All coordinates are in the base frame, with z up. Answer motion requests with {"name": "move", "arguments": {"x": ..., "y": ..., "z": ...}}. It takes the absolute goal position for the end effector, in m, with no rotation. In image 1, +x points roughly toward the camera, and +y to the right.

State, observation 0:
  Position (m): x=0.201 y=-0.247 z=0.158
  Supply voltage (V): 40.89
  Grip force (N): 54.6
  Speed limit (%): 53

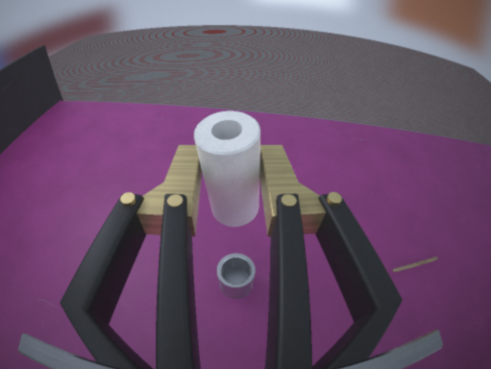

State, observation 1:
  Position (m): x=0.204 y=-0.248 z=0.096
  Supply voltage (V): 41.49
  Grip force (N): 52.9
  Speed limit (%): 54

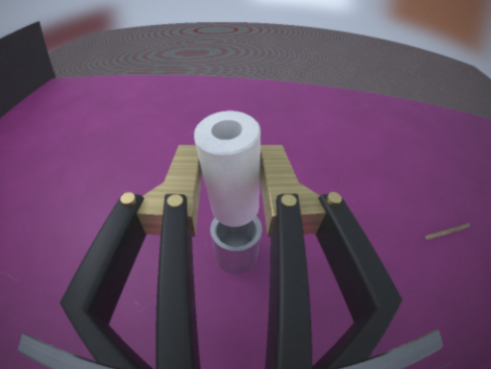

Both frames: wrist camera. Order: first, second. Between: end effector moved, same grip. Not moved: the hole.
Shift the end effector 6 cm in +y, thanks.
{"name": "move", "arguments": {"x": 0.204, "y": -0.188, "z": 0.096}}
